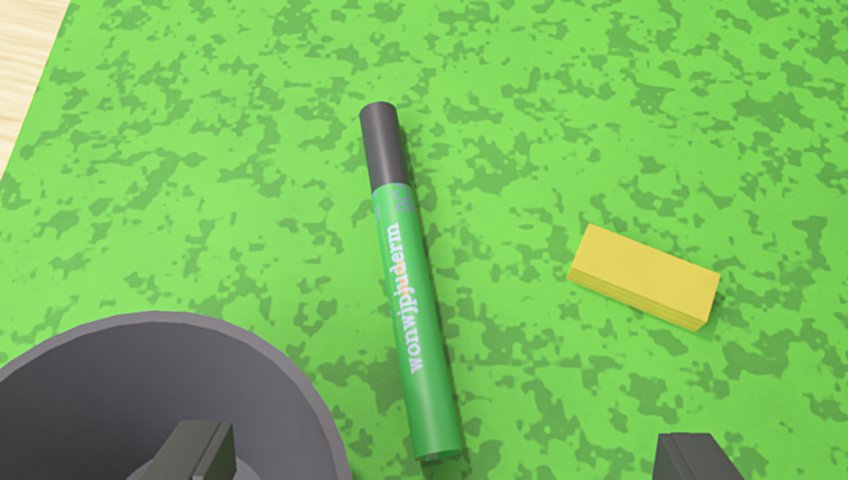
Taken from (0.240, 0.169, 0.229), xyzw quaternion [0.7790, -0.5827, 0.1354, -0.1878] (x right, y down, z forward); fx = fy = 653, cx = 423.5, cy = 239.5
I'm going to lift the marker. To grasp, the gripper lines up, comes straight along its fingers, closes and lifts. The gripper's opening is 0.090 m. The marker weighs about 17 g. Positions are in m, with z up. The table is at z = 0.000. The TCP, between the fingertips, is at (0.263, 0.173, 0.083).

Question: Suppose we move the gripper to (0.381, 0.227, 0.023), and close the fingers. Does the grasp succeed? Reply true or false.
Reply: false

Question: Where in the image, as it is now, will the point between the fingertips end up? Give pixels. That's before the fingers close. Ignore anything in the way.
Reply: (388, 130)

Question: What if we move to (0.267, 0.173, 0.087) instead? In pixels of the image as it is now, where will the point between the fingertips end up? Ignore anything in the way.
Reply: (449, 428)
